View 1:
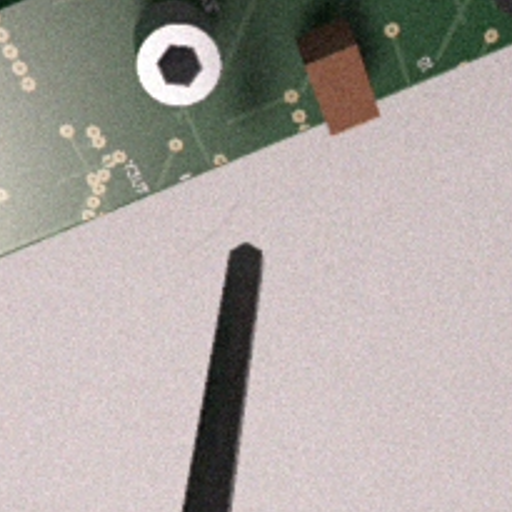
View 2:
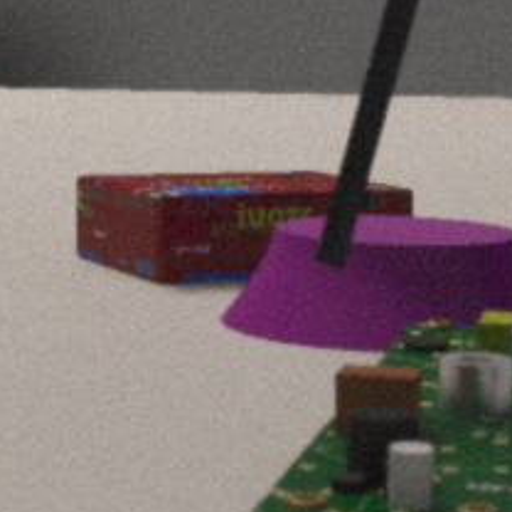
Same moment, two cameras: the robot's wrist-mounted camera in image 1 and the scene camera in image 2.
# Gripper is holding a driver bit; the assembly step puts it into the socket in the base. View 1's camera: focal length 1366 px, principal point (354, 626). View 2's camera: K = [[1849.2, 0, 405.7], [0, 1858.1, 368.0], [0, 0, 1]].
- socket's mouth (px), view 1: (179, 65)
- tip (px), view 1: (246, 258)
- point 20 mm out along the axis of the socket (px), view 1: (200, 159)
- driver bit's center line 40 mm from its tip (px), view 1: (218, 436)
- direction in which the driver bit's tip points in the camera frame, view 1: [0.00, -0.61, 0.79]
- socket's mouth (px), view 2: (476, 358)
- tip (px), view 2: (328, 265)
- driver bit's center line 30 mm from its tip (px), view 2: (396, 23)
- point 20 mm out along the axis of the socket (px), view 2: (483, 192)
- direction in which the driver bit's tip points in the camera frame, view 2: [-0.28, 0.96, 0.10]
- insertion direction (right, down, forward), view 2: [-0.03, 0.98, 0.19]
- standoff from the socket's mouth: 10.2 mm
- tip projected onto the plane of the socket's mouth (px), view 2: (326, 348)
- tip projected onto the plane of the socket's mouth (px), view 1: (234, 210)
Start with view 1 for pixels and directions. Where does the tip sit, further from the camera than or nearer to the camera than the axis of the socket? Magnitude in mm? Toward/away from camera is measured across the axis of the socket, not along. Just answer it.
further, 18.5 mm
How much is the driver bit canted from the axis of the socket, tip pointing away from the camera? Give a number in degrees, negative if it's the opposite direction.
11.9
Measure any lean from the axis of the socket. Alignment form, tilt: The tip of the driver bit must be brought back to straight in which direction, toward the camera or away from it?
The tip must be brought back 11.9° toward the camera.
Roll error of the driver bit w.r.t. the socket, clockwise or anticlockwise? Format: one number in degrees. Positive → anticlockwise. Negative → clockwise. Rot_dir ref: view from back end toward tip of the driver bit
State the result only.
-19.4
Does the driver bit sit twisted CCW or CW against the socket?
It sits twisted 19.4° CW.
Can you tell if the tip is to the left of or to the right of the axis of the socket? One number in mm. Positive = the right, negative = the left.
2.3
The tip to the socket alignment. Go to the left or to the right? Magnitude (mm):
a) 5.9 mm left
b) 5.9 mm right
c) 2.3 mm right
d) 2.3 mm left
d
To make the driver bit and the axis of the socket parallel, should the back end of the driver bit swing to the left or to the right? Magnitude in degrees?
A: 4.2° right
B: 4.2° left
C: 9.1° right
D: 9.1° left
C
